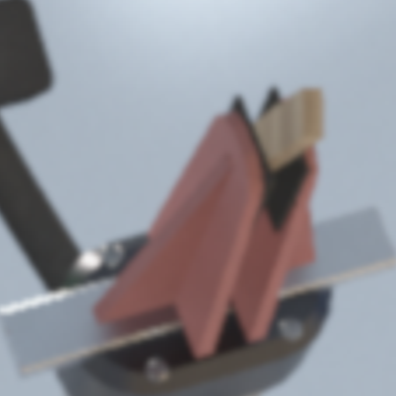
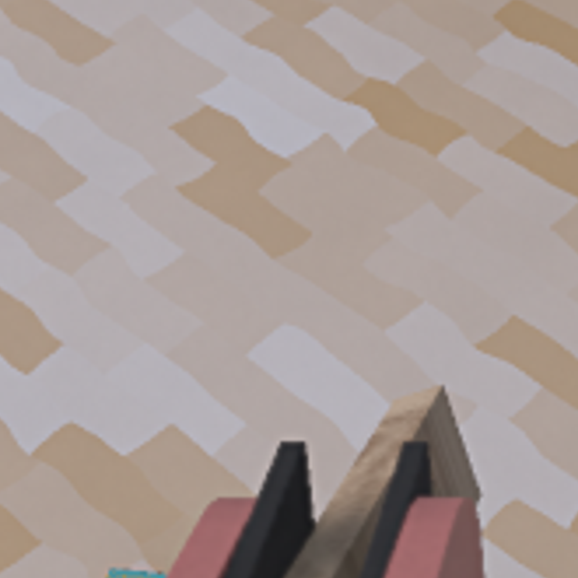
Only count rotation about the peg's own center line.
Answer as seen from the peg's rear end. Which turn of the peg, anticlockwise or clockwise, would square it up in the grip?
Clockwise

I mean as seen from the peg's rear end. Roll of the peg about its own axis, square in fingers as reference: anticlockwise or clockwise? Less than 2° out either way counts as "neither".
Anticlockwise

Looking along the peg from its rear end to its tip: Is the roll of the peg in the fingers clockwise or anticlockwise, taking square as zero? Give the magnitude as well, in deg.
18° anticlockwise

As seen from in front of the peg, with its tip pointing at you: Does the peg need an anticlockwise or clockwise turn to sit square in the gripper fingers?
Anticlockwise
